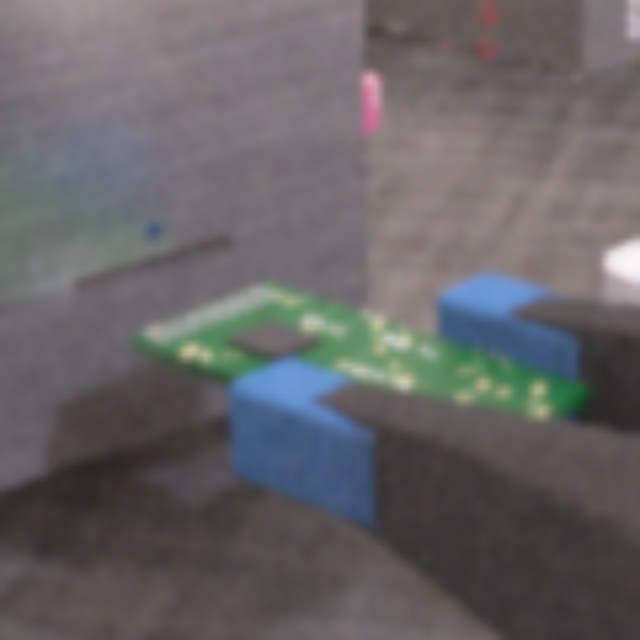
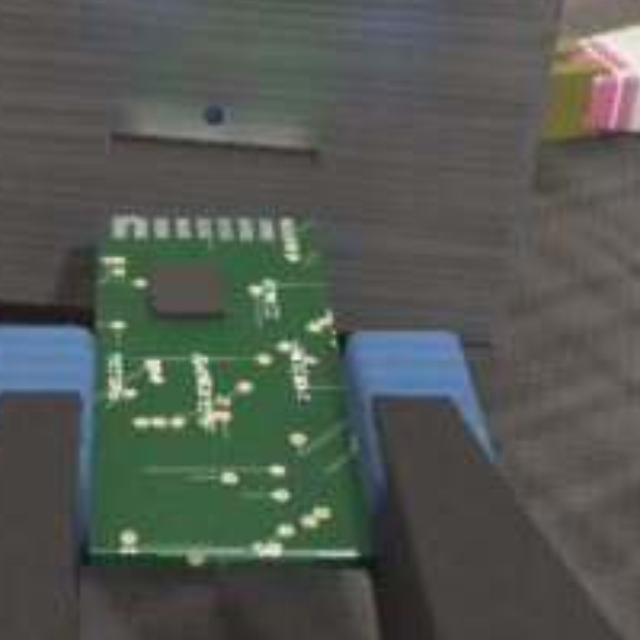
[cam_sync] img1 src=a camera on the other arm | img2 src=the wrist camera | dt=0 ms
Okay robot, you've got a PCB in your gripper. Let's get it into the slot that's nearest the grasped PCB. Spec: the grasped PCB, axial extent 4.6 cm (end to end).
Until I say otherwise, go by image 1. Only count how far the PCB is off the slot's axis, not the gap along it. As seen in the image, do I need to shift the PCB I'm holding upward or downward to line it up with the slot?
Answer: upward
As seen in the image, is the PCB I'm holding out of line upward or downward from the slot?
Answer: downward
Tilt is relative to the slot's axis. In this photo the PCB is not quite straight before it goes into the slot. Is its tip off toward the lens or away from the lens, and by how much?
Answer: Toward the lens, 5.7°
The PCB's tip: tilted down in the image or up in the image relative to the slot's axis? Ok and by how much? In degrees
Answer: Down, 3.2°
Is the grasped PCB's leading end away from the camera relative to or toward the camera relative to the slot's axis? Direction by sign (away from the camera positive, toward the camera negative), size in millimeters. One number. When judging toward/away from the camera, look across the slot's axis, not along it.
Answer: 2.2
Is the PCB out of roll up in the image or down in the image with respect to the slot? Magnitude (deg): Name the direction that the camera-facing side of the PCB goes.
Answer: Down, 0.9°
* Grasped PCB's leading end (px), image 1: [200, 315]
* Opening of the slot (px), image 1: [154, 264]
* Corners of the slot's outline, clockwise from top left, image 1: [74, 278], [231, 232], [232, 251], [75, 297]
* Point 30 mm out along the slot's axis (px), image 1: [327, 336]
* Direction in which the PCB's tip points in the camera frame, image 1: [-0.72, -0.26, 0.64]
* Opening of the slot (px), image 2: [212, 150]
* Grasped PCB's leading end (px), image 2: [205, 224]
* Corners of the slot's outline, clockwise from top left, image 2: [107, 131], [319, 149], [317, 168], [107, 151]
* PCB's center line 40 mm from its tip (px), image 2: [227, 502]
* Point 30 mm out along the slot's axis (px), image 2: [187, 319]
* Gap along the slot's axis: 7.8 mm
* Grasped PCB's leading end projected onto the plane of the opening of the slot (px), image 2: [211, 184]
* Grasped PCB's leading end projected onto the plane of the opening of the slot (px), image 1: [157, 297]
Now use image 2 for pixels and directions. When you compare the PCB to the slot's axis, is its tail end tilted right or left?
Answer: Right
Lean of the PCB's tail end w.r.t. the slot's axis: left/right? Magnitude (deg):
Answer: Right, 6.5°
